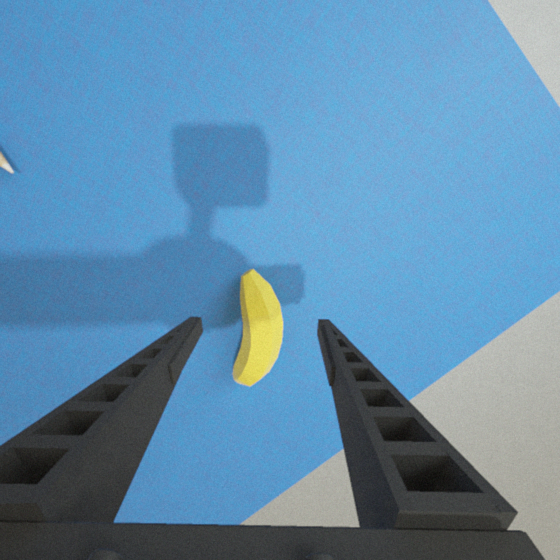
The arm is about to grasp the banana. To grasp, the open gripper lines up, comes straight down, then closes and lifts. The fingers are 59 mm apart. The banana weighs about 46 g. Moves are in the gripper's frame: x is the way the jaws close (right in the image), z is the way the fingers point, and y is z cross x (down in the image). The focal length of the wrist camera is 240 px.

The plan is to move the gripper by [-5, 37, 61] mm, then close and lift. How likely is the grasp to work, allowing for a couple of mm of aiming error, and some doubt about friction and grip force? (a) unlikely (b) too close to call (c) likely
c

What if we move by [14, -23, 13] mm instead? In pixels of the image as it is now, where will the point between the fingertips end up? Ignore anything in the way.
[287, 275]

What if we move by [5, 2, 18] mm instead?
[270, 312]

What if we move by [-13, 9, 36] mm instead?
[245, 307]

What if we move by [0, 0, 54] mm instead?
[266, 285]
